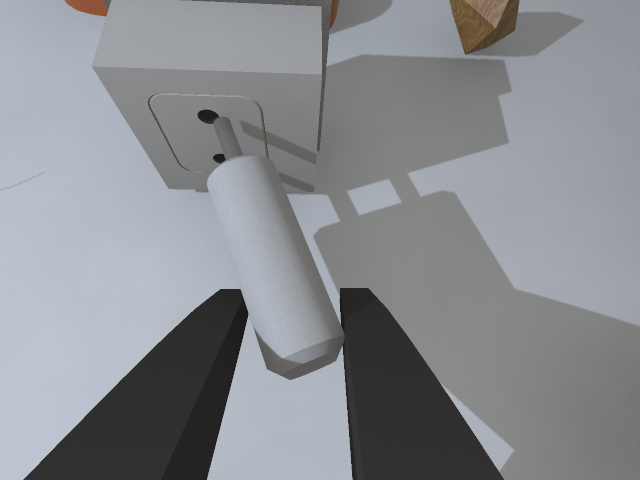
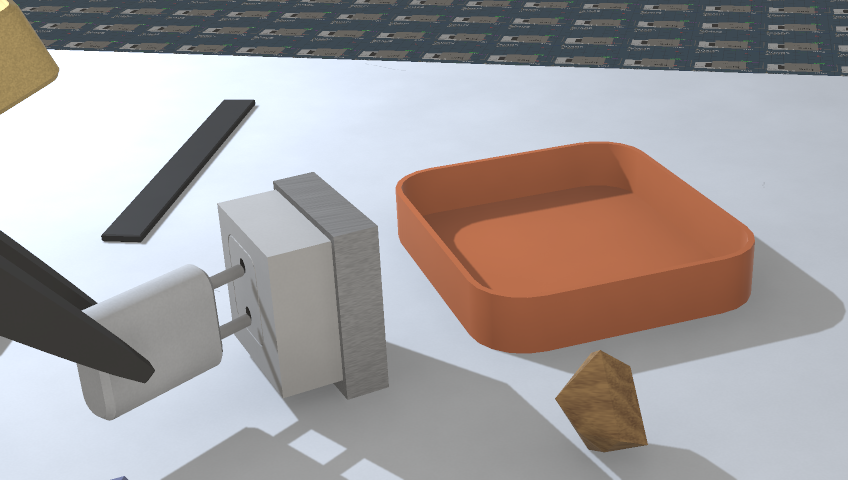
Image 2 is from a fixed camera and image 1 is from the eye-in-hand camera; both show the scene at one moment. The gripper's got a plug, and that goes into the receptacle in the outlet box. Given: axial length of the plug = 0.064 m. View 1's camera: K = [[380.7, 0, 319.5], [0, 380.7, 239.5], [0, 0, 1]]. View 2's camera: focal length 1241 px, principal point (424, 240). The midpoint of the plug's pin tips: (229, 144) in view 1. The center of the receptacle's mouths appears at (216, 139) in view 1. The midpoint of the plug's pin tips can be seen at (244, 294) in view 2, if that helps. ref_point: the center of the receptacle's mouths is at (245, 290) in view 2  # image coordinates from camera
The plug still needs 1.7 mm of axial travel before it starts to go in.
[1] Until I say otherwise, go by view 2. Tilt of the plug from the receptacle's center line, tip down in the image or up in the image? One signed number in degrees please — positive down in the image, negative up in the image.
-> -9
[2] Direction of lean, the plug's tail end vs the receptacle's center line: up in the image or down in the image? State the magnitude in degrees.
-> 9° down
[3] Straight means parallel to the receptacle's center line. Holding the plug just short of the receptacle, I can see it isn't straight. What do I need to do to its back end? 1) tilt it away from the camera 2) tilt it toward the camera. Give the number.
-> 1
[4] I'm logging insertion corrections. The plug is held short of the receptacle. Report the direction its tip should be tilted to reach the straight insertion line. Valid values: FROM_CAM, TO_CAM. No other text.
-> TO_CAM
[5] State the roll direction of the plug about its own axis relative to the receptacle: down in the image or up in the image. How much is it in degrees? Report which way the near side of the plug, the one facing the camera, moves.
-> 3° up
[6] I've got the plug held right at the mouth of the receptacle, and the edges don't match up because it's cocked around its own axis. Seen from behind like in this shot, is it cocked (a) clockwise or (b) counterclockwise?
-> b
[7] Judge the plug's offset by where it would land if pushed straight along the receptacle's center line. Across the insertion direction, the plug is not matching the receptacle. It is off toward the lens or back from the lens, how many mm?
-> Toward the lens, 3.7 mm.
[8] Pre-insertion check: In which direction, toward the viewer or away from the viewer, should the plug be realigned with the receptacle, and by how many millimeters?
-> Away from the viewer, 3.7 mm
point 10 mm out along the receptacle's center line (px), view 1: (212, 169)
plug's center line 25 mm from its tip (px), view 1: (257, 218)
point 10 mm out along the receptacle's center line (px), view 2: (218, 297)
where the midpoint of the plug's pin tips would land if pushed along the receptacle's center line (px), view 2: (249, 293)
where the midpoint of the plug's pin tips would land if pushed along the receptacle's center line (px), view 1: (229, 139)
